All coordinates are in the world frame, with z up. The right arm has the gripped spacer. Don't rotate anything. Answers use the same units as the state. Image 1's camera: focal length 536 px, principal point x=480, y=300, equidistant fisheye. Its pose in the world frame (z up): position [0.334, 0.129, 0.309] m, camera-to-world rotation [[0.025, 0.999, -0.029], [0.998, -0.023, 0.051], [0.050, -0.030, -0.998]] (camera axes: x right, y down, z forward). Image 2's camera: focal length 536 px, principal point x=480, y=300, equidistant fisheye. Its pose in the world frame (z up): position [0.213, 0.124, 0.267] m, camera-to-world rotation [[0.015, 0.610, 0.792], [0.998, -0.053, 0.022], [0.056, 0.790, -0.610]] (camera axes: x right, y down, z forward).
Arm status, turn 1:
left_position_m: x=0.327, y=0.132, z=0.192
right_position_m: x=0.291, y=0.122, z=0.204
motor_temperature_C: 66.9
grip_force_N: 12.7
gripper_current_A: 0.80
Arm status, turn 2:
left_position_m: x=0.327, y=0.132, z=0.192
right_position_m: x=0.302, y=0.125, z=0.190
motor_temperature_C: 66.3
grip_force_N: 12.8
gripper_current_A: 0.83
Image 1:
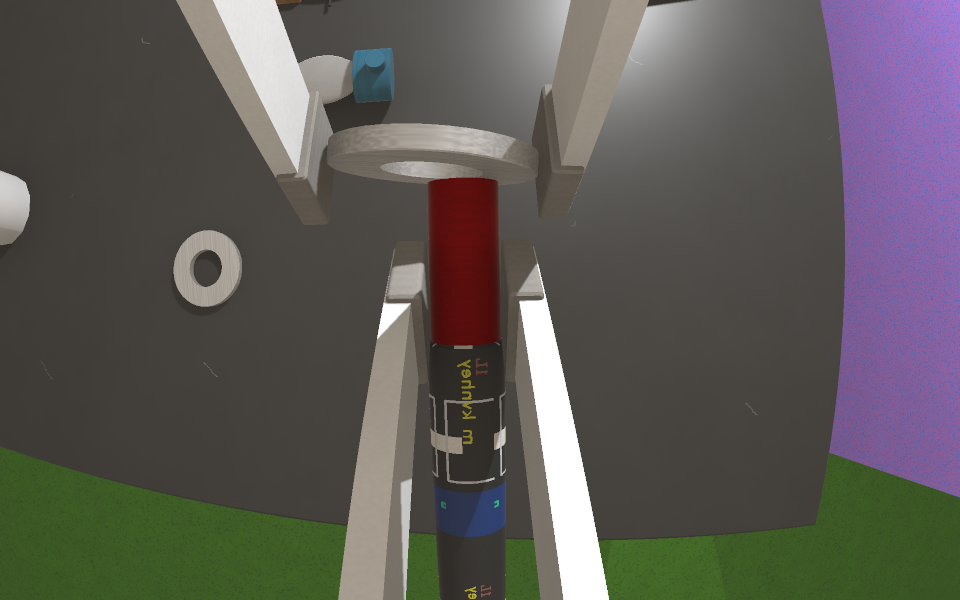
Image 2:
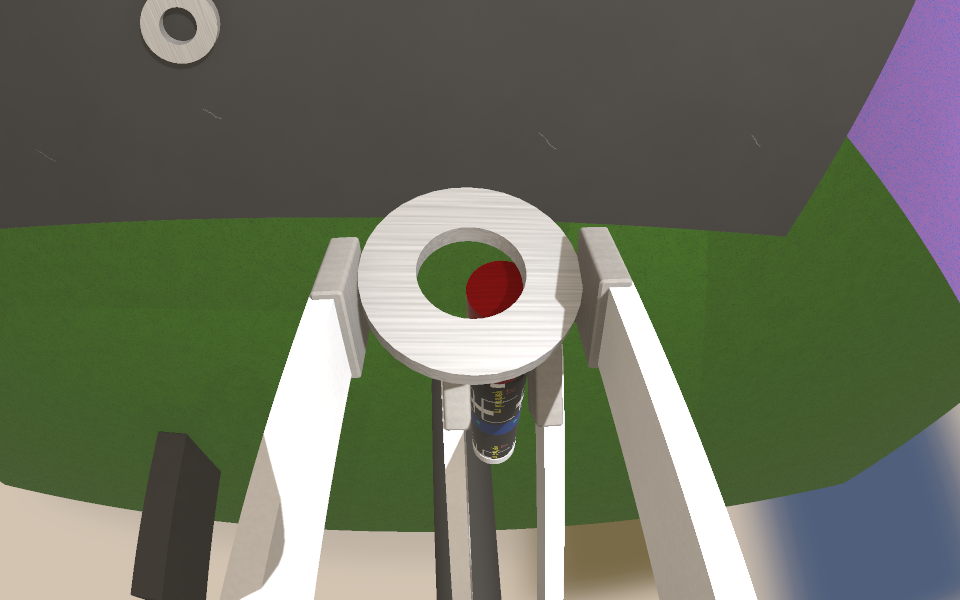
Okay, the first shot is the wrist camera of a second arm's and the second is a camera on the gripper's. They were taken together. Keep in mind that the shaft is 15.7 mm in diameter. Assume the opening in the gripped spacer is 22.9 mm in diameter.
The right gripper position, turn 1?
x=0.291, y=0.122, z=0.204
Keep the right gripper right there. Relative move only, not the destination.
x=0.000, y=0.000, z=0.000
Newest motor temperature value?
66.3 C
